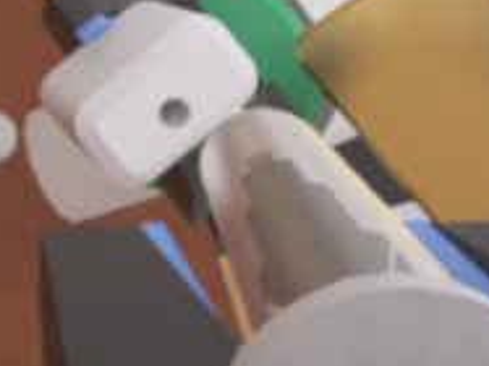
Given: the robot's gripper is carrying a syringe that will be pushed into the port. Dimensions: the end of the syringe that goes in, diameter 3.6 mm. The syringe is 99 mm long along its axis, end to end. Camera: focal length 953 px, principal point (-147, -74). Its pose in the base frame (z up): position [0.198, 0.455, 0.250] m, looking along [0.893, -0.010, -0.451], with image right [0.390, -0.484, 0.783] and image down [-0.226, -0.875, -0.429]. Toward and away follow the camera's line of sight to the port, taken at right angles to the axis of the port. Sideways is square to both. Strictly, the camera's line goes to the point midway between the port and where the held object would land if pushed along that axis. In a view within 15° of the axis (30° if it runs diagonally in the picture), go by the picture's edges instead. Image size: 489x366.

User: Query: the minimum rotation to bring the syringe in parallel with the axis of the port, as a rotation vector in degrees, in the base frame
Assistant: [4, 14, 7]
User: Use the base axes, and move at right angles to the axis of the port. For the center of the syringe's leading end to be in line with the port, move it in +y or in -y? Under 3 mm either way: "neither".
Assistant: neither
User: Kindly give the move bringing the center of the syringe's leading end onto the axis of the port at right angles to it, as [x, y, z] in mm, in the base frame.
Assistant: [-1.5, -0.5, -2.8]
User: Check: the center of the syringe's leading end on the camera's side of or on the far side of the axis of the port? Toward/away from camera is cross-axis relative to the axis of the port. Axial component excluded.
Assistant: Far side
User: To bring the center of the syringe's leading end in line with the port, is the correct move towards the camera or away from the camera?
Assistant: Towards
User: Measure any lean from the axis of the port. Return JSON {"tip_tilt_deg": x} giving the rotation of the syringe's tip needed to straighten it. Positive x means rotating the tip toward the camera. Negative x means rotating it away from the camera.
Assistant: {"tip_tilt_deg": 14}
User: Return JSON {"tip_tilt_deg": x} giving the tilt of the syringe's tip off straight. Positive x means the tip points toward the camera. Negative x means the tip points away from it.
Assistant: {"tip_tilt_deg": -14}
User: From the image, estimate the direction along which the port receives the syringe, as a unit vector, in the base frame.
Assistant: [0.89, 0.00, -0.46]
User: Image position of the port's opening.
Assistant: (174, 113)
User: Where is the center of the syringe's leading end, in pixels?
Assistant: (234, 118)
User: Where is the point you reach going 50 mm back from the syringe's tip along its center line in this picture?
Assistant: (322, 264)
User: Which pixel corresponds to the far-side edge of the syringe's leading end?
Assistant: (246, 125)
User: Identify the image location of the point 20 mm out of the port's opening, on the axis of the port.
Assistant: (237, 149)
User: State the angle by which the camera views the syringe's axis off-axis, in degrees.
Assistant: 12°
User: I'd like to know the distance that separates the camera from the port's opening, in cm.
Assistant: 13.5 cm
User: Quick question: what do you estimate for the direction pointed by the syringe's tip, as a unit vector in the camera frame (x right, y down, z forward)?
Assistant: [0.27, 0.00, 0.96]
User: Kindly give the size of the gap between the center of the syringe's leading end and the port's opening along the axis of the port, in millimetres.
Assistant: 13.1 mm
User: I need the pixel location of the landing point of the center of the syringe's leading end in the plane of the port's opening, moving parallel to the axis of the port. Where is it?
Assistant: (193, 98)
